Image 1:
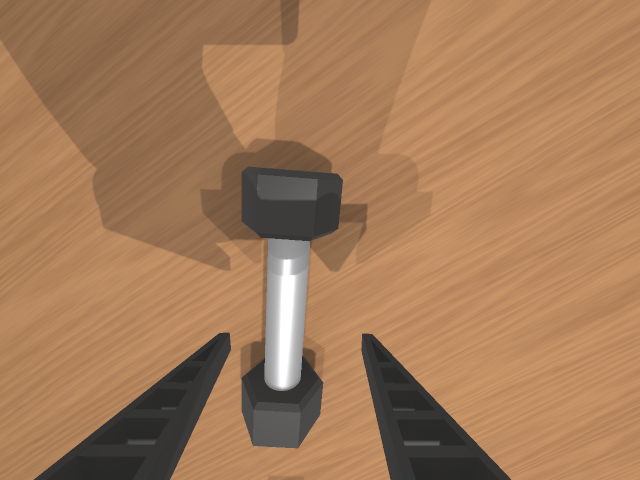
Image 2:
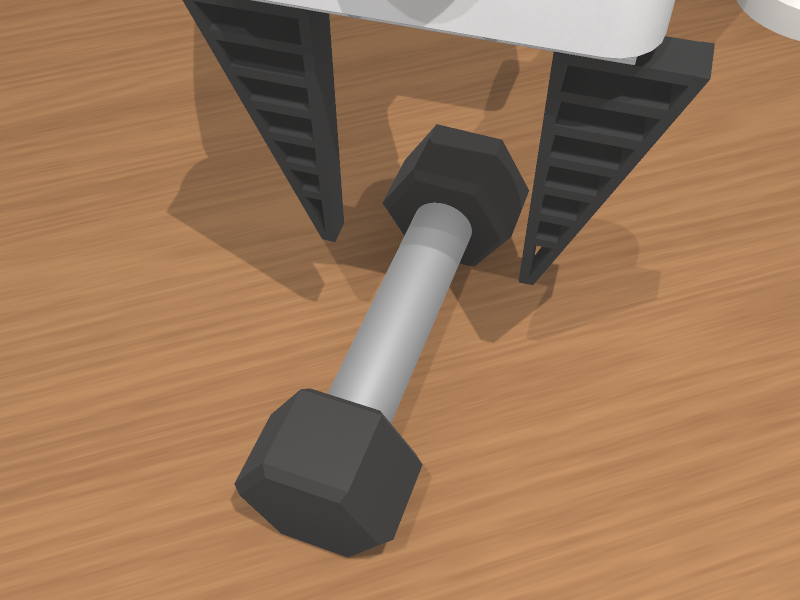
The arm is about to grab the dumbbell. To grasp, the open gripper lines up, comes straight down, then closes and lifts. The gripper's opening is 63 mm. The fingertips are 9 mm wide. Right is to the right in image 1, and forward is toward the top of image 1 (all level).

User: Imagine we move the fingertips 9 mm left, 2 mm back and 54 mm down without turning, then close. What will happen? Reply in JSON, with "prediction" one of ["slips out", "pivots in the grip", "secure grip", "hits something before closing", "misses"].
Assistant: {"prediction": "secure grip"}

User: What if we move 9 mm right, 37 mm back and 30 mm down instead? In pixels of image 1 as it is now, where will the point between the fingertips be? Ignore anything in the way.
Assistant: (316, 363)

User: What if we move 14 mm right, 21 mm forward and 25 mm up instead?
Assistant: (327, 334)

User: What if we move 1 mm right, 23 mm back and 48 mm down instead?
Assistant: (304, 326)

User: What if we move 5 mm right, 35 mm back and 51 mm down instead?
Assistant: (311, 339)

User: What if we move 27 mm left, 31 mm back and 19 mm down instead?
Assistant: (253, 367)

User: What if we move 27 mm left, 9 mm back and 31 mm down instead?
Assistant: (255, 322)

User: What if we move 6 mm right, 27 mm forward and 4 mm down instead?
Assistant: (308, 286)

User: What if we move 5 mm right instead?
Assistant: (306, 341)
